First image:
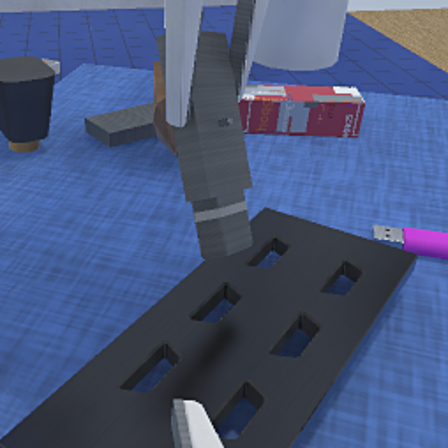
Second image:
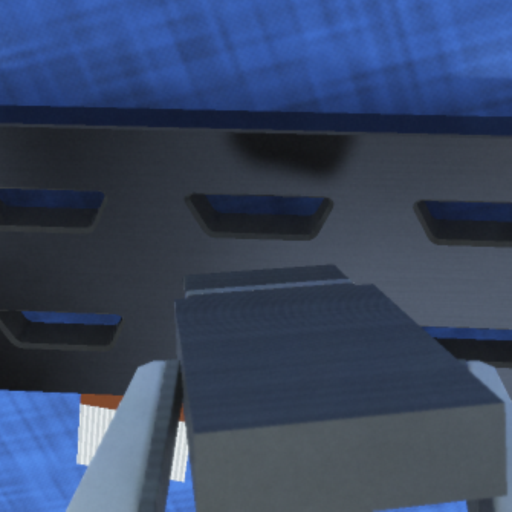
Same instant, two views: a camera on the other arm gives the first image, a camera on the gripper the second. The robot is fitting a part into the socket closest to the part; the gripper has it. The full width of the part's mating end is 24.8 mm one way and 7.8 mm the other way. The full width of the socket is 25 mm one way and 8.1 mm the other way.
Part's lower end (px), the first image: (230, 251)
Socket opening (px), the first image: (218, 303)
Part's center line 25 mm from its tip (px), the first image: (217, 175)
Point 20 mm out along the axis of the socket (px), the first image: (224, 254)
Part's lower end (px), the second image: (260, 292)
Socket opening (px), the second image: (259, 217)
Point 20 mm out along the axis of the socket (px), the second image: (243, 287)
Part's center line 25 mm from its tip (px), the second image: (282, 333)
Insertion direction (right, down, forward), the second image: [0.07, -0.50, 0.87]
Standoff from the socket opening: 20.2 mm
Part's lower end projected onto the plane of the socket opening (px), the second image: (274, 221)
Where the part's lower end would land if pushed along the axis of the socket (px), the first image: (224, 300)
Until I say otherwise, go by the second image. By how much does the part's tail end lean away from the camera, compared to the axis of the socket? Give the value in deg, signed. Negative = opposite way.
-28
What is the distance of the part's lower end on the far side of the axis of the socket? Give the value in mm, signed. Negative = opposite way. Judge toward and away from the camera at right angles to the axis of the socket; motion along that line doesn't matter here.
0.2
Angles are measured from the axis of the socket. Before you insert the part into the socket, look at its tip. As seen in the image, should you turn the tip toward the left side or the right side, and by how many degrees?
The right side, 9 degrees
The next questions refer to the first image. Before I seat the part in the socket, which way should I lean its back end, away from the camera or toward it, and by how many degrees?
Toward the camera, by 25 degrees.
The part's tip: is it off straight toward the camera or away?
Toward, by 25°.
